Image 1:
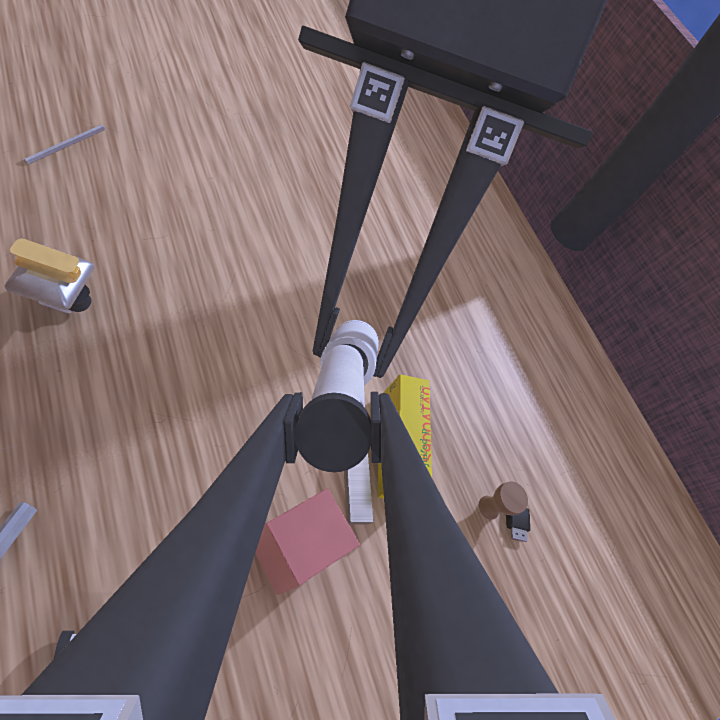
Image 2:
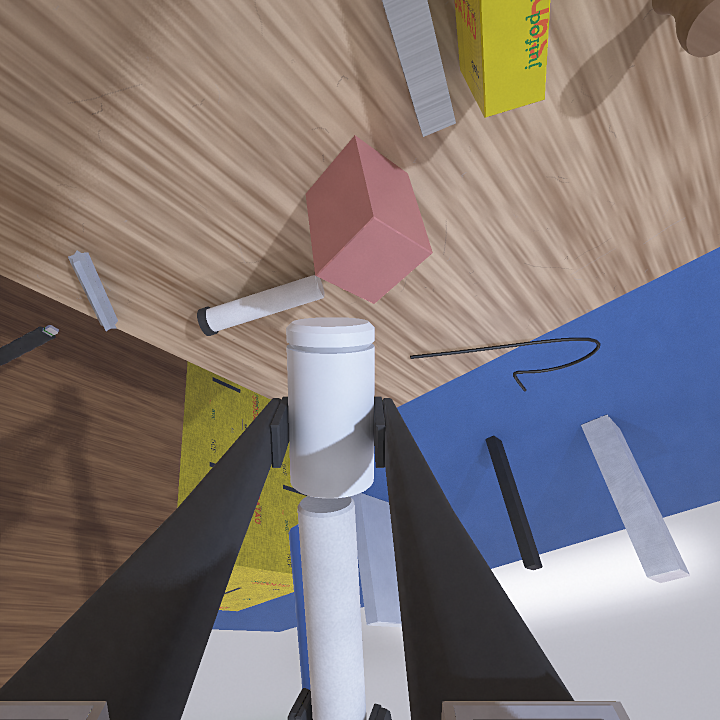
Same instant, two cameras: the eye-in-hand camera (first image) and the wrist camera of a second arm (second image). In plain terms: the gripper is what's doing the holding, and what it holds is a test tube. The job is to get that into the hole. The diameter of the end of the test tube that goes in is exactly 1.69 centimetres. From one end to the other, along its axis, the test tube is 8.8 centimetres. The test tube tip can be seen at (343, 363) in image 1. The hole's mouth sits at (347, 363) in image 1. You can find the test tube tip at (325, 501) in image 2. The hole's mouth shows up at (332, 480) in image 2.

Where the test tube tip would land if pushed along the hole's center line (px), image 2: (325, 481)
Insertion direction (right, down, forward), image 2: [0.00, -0.98, -0.20]
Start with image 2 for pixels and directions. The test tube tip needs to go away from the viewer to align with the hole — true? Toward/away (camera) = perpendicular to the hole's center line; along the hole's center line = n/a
Yes
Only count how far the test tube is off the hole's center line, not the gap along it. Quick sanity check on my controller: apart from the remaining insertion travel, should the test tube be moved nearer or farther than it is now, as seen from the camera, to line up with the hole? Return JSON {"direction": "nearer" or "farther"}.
{"direction": "farther"}
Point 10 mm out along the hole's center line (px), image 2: (332, 511)
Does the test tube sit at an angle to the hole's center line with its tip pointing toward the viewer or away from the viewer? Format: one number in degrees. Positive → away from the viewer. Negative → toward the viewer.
3.0
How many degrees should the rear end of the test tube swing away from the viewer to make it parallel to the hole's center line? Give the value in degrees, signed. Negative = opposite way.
3.0
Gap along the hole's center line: 6.3 mm
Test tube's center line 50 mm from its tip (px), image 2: (335, 654)
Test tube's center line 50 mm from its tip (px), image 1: (338, 396)
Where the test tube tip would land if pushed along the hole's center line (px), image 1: (344, 360)
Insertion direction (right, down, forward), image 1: [0.06, -0.23, 0.97]
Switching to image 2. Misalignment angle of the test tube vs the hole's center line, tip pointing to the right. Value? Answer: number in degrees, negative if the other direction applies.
-2.7
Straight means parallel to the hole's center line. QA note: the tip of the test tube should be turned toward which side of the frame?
Right
